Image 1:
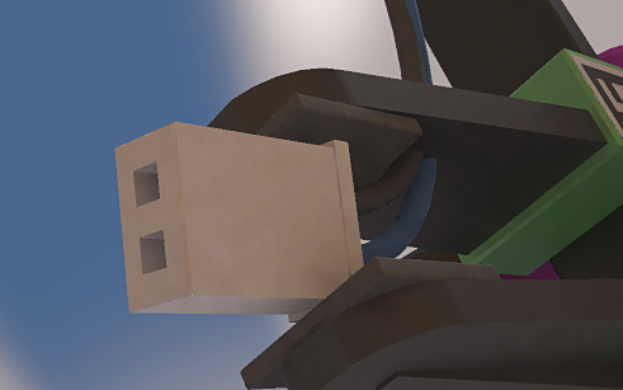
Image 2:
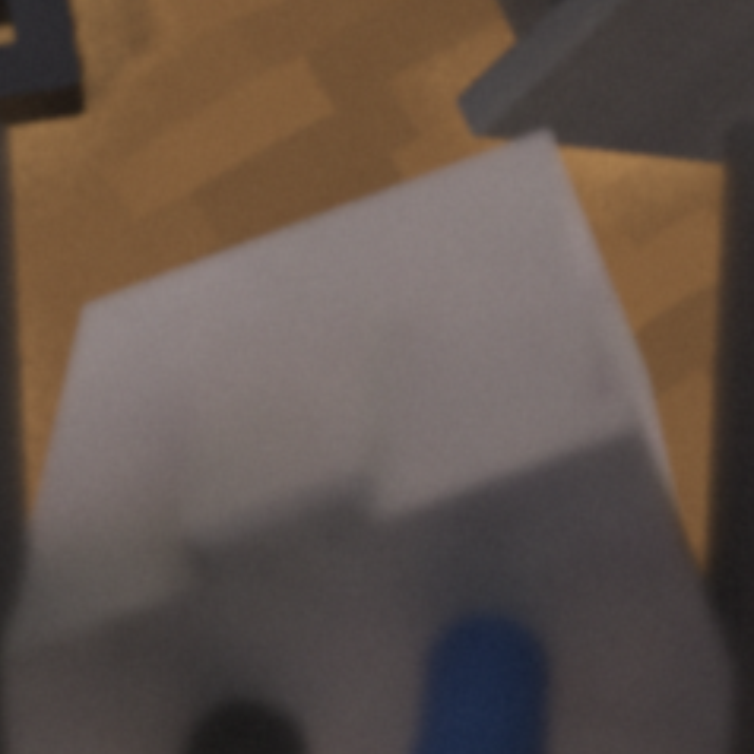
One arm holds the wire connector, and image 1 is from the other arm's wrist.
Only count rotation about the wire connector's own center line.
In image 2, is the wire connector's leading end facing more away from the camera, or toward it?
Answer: Away
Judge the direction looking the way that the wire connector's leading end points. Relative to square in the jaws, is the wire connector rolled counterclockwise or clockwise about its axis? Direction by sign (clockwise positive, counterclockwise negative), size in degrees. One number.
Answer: -22
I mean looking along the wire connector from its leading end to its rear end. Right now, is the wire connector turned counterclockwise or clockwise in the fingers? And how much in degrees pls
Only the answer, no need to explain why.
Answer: 22° clockwise
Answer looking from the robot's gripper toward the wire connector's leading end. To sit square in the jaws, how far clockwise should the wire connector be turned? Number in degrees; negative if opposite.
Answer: 22
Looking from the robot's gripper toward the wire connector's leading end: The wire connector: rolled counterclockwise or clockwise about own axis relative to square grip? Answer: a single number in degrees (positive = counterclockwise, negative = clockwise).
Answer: 22
